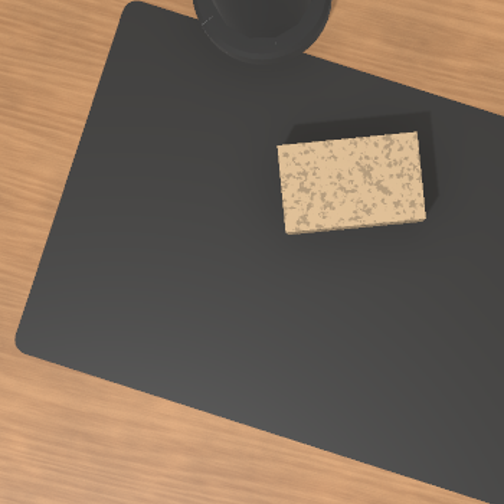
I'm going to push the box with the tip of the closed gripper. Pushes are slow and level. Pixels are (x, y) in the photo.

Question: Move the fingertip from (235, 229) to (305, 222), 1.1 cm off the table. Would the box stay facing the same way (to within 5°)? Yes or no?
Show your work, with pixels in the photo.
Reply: In the photo, it goes mostly right.
The center of mass is at (351, 184).
The push's line passes below the center of mass.
Pushing right, below the center of mass, turns it counterclockwise.
Answer: No
